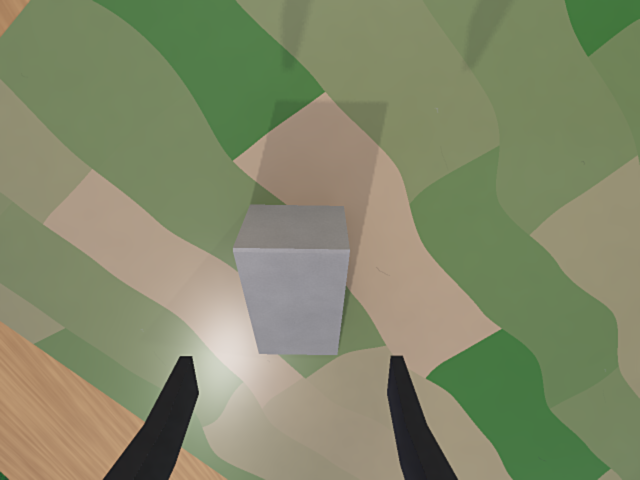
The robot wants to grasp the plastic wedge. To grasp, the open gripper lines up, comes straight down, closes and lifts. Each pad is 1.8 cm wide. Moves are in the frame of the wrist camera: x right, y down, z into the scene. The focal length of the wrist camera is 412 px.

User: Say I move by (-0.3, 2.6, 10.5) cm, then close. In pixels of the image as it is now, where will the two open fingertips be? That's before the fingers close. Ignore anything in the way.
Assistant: (242, 362) and (355, 362)

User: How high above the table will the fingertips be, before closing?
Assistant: 1.2 cm

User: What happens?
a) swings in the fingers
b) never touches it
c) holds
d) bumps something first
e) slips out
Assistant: b

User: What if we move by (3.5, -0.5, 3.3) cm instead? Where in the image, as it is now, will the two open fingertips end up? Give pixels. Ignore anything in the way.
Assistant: (298, 338) and (456, 338)
